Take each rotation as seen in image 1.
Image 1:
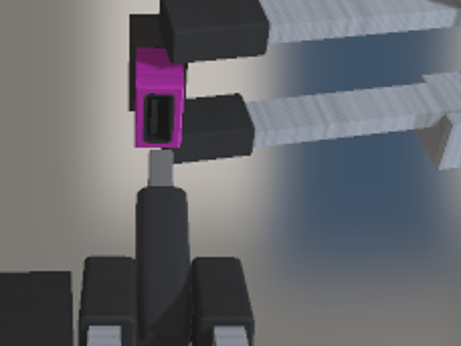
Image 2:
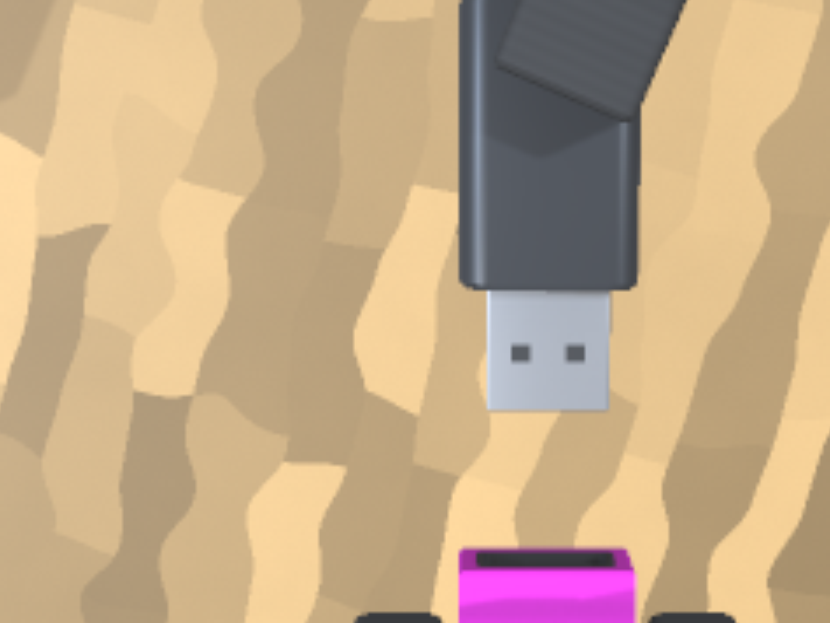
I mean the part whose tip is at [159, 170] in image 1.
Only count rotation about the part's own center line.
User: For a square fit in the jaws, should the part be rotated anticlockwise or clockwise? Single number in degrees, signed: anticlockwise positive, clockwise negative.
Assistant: 0
